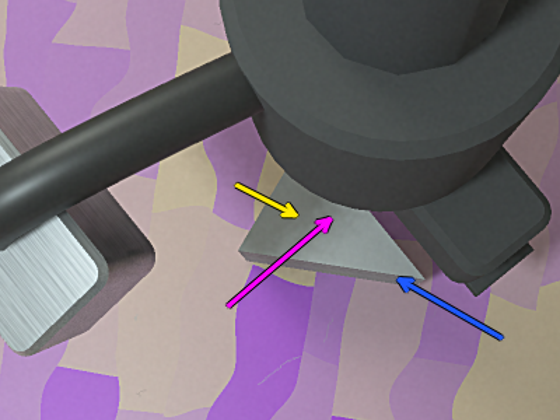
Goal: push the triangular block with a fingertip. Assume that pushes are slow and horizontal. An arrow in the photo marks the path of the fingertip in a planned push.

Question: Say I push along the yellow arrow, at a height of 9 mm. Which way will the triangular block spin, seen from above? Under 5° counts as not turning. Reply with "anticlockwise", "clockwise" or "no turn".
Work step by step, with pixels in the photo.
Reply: The push goes from (237, 185) to (295, 215).
In the photo, it goes mostly right.
The center of mass is at (323, 228).
The push's line passes through the center of mass.
Pushing right, through the center of mass, slides it with almost no turn.
Answer: no turn
